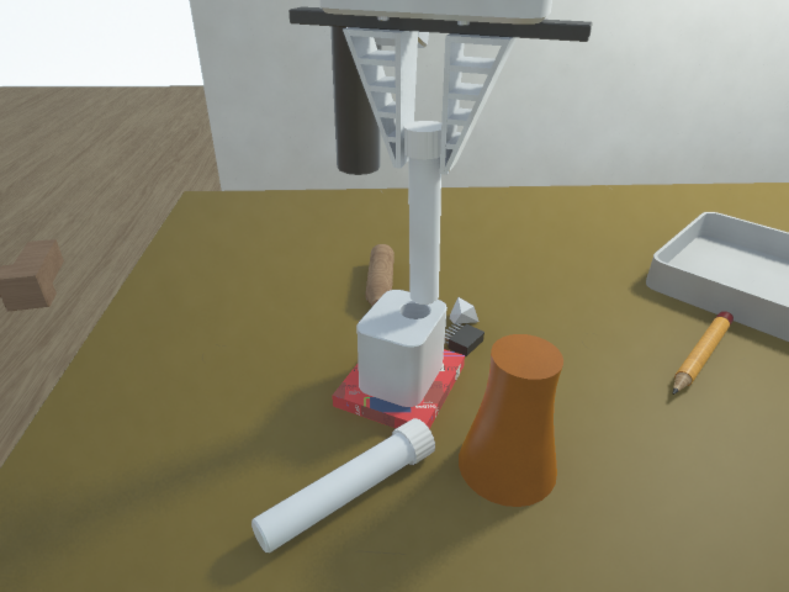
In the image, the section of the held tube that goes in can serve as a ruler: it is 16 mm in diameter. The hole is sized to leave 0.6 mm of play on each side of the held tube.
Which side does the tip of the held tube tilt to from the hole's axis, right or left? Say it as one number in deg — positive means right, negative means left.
2

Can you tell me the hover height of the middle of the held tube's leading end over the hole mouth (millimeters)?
9.2 mm

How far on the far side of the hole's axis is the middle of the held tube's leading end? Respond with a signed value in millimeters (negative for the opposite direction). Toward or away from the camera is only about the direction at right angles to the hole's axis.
-1.3

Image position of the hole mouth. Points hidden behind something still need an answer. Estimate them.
[415, 309]

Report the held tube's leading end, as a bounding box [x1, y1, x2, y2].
[411, 291, 437, 304]

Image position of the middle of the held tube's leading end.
[424, 297]

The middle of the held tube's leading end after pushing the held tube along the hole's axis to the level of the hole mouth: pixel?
[423, 311]
